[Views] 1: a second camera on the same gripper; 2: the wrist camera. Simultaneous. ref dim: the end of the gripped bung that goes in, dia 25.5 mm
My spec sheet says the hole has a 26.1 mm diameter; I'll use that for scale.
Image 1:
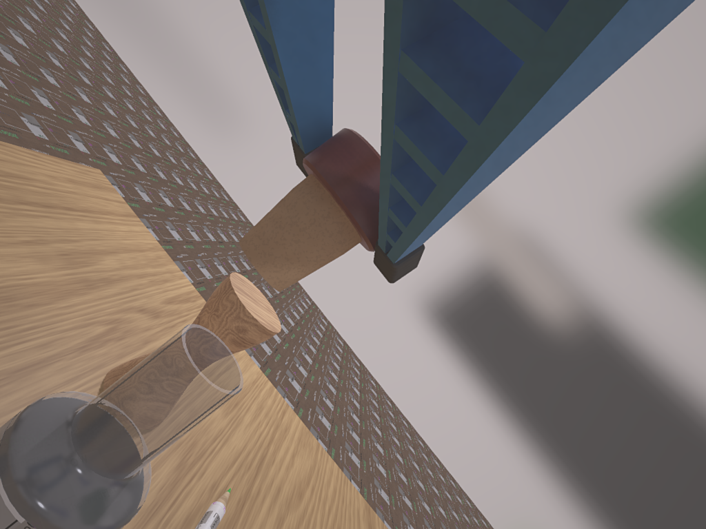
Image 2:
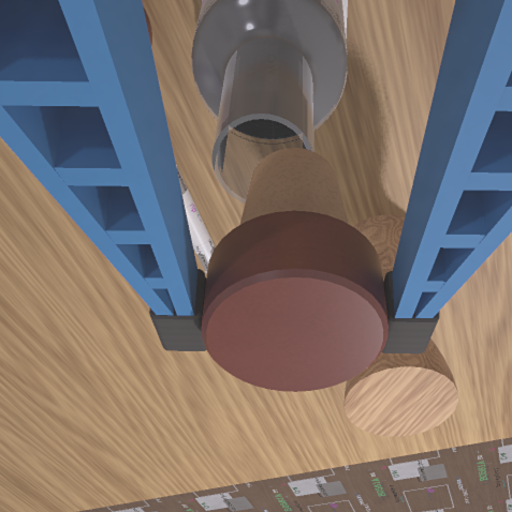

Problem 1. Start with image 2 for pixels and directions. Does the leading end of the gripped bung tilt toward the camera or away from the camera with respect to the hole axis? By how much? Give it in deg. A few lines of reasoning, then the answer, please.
If it were straight, the gripped bung would be seen about 33° from end-on
It's seen about 37° from end-on
Its back end leans 37 - 33 = 4° away from the camera, so its leading end points toward the camera
=> 4° toward

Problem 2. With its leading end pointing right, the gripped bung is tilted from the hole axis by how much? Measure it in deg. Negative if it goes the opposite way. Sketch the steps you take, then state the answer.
Leading end at [294, 186]
30 mm back along its center line: [294, 279]
If it were straight, that would be at [292, 271]
The difference has a component of 2.5 px right
At about 4.9 px/mm, that's 2.5 / 4.9 = 0.5 mm
Its back end leans asin(0.5 / 30) = 1° that way, so its leading end points left
=> -1

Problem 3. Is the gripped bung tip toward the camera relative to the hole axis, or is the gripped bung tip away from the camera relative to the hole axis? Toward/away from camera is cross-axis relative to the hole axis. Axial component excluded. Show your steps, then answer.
Image 2: leading end at [294, 186], hole at [263, 163]
Image 1: leading end at [260, 266], hole at [214, 358]
Let g be the gap along the axis, d the offset away from image 2's camera, and s the offset to the right in image 2
s ≈ 8.1 mm
In image 2 it looks 4.3 mm out along the axis: 0.52 g + 0.85 d - 0.03 s = 4.3
In image 1 it looks 26.8 mm out along the axis: 0.91 g + 0.39 d + 0.16 s = 26.8
Solving: g = 34.9 mm, d = -16.0 mm
=> Toward
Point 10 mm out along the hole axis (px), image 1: [236, 340]
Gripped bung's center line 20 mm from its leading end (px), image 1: [311, 226]
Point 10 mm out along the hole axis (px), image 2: [261, 183]
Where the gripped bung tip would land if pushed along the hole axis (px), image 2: [295, 110]
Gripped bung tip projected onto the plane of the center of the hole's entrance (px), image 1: [173, 334]

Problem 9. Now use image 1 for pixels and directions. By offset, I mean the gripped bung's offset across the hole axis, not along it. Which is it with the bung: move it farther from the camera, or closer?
Move it farther from the camera, 10.9 mm.

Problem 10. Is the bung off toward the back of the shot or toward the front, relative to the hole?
Toward the front

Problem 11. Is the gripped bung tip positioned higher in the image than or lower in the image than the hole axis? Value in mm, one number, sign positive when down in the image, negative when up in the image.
-14.1
